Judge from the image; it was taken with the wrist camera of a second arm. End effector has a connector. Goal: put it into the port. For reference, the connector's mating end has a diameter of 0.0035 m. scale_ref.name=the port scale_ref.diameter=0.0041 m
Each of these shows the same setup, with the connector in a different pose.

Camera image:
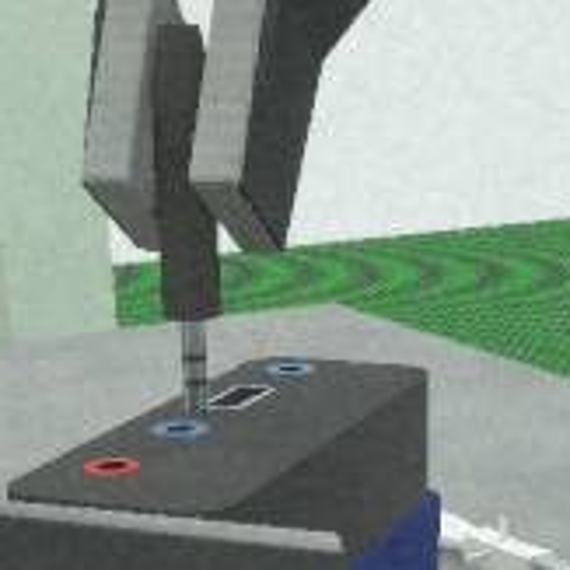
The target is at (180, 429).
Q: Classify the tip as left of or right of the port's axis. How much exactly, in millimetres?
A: 3 mm right
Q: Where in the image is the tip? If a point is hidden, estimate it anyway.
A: (196, 412)

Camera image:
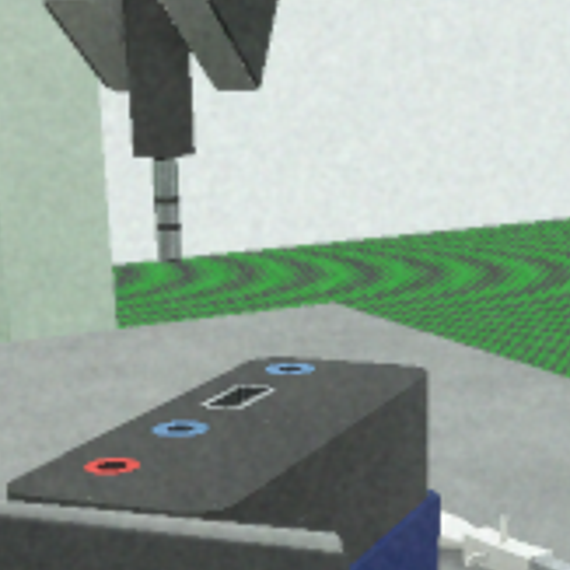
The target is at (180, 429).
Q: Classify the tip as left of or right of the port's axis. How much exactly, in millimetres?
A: 0 mm
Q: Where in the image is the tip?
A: (170, 260)

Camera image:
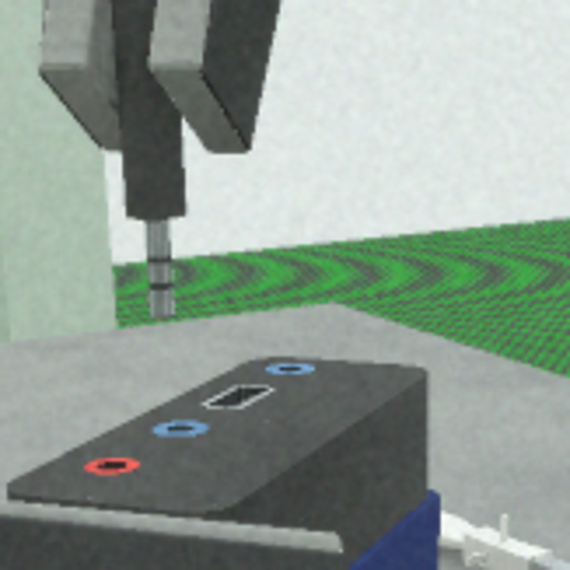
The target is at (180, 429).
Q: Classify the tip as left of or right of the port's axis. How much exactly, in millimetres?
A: 2 mm left
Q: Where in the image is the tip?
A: (162, 318)

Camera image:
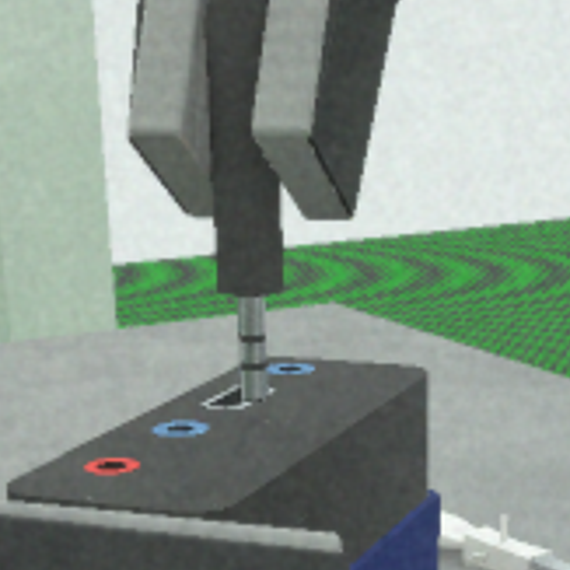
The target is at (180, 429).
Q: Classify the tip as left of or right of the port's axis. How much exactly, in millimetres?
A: 10 mm right
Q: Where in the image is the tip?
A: (254, 400)

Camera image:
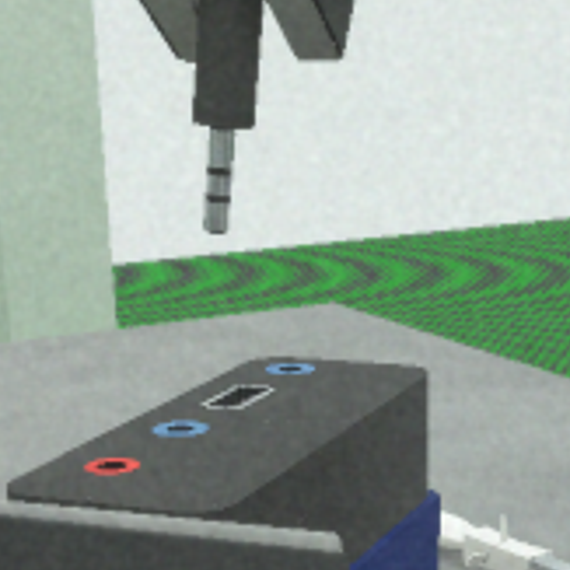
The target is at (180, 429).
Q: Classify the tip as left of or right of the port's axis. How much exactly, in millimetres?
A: 6 mm right
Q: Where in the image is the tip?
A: (215, 232)

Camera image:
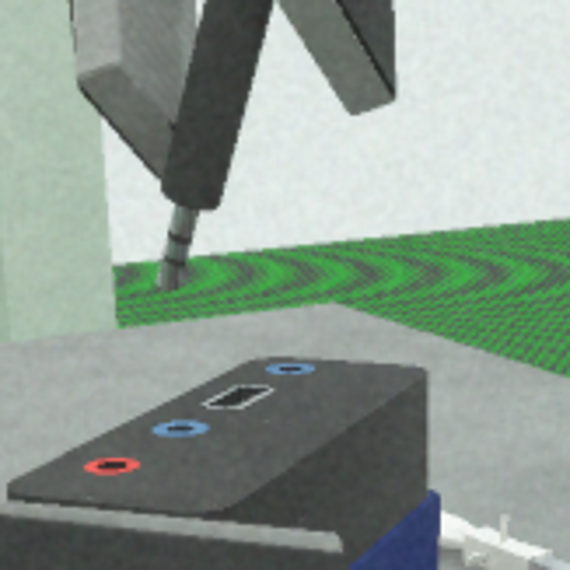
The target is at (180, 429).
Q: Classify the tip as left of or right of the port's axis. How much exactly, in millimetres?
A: 1 mm left
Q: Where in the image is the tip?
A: (167, 287)

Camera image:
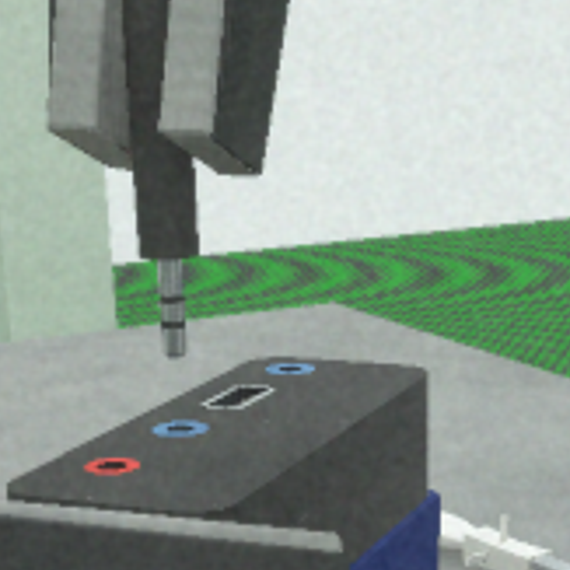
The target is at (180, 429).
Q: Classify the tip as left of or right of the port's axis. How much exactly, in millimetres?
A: 0 mm
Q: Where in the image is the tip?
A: (175, 356)
